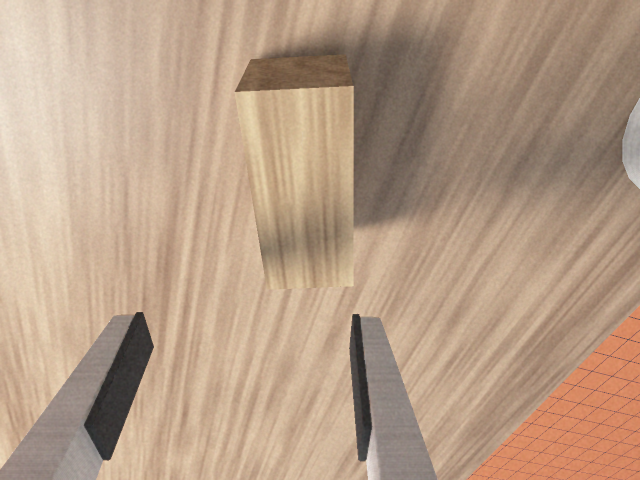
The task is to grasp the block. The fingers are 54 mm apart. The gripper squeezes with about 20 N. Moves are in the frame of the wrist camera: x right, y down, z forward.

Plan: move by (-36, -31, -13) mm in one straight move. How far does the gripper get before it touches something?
All the way
